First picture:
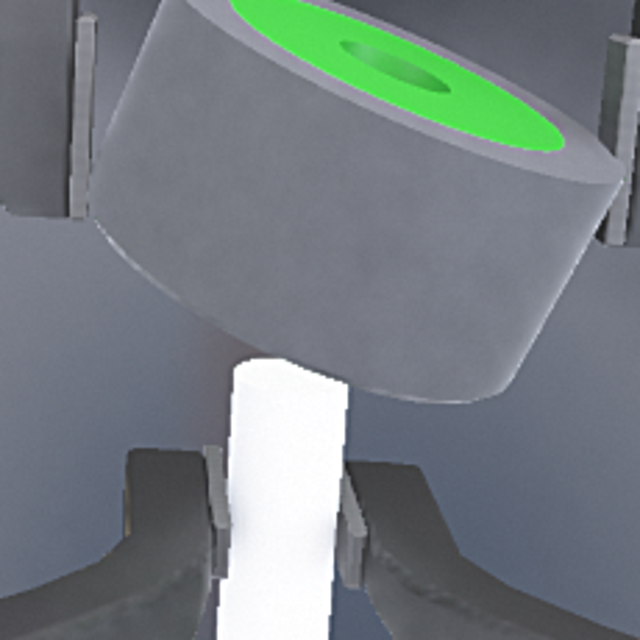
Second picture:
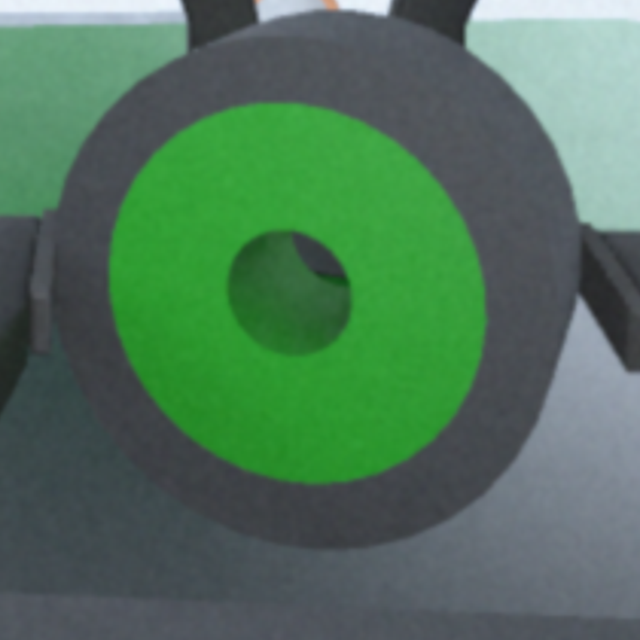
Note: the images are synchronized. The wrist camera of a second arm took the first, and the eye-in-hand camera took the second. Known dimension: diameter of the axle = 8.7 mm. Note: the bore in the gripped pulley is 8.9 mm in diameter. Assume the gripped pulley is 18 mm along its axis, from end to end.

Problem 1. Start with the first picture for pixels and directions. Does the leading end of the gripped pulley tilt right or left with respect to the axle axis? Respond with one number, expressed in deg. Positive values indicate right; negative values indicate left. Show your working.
Leading end at [293, 276]
10 mm back along its center line: [347, 165]
If it were straight, that would be at [302, 151]
The difference has a component of 45.8 px right
At about 13.22 px/mm, that's 45.8 / 13.22 = 3.5 mm
Its back end leans asin(3.5 / 10) = 20° that way, so its leading end points left
Final answer: -20

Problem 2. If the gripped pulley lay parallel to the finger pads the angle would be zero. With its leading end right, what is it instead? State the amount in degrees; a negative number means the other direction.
-19

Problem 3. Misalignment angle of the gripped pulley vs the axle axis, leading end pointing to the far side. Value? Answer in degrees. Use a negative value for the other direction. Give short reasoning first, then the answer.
If it were straight, the gripped pulley would be seen about 76° from end-on
It's seen about 71° from end-on
Its back end leans 76 - 71 = 5° to the near side, so its leading end points to the far side
Final answer: 5

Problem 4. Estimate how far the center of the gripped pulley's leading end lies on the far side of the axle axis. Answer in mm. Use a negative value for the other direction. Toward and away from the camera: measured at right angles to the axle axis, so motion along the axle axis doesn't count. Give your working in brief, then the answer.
The first picture: leading end at [293, 276], axle at [290, 376]
The second picture: leading end at [345, 232], axle at [337, 159]
Let g be the gap along the axis, d the offset away from the first picture's camera, and s the offset to the right in the first picture
s ≈ -0.4 mm
In the first picture it looks 7.8 mm out along the axis: 0.95 g + 0.31 d = 7.8
In the second picture it looks 5.6 mm out along the axis: 0.36 g + 0.84 d - 0.42 s = 5.6
Solving: g = 7.1 mm, d = 3.4 mm
Final answer: 3.4

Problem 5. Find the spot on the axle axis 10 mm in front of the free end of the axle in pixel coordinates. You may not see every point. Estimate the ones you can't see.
[299, 251]

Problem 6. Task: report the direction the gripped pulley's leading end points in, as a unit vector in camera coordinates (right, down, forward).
[-0.35, 0.87, 0.34]

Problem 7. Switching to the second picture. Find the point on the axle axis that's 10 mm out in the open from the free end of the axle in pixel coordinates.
[352, 204]

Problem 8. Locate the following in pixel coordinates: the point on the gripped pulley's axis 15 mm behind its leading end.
[300, 280]

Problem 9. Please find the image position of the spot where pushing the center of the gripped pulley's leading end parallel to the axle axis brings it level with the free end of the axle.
[335, 199]

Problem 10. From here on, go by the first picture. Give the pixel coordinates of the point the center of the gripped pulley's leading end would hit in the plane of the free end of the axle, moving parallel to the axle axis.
[286, 362]

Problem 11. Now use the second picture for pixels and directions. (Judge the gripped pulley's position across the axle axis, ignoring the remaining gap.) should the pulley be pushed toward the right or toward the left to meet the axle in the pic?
toward the right
